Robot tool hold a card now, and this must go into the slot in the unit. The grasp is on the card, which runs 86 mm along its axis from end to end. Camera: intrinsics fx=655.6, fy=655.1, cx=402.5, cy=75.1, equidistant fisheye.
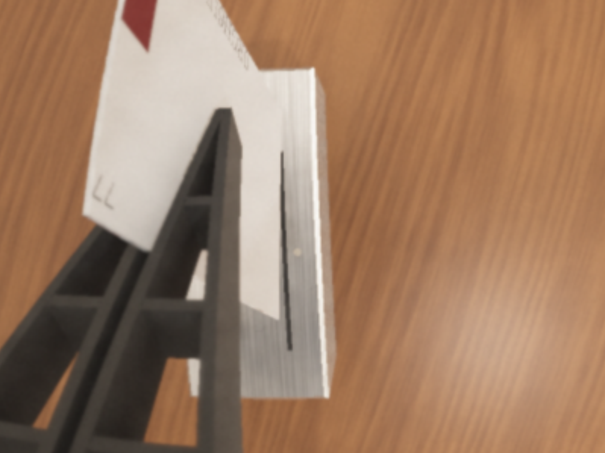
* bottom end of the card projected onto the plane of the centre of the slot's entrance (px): (284, 209)
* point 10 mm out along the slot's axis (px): (279, 255)
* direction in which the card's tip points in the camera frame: [0.09, 0.47, 0.88]
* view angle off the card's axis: 22.8°
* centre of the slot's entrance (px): (284, 252)
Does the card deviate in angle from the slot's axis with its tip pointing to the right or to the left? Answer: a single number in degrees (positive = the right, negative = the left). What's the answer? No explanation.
8.1
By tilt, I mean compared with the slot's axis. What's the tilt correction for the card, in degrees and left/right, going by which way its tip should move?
8.1° left
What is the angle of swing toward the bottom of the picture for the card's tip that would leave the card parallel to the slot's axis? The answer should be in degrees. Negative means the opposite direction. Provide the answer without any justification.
-18.2
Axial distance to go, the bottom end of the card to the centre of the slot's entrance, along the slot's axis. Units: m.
Unclear from nearly end-on: roughly 0.0050 to 0.0240 m. A side view would settle it.
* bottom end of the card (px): (278, 210)
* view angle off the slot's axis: 8.9°
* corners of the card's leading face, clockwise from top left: (278, 117), (282, 116), (279, 312), (275, 313)
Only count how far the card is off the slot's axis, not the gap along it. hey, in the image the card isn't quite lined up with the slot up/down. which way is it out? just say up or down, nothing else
up
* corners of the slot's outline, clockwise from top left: (278, 154), (283, 154), (292, 347), (287, 347)
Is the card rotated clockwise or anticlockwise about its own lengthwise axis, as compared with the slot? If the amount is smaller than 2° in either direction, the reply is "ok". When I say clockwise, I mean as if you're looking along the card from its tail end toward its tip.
ok
